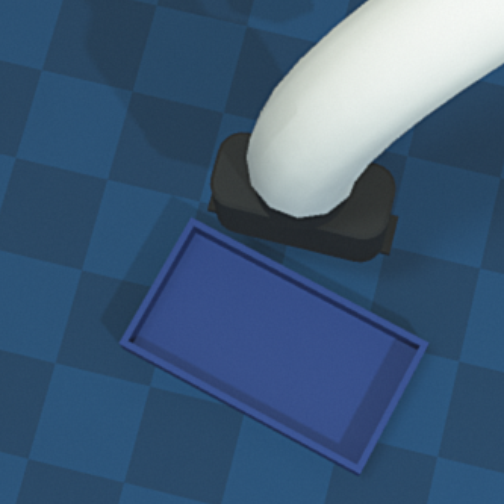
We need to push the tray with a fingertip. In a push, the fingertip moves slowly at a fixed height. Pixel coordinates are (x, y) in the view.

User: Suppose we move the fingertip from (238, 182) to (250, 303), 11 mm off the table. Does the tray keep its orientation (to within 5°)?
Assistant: No.

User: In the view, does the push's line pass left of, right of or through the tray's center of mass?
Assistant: Left of it
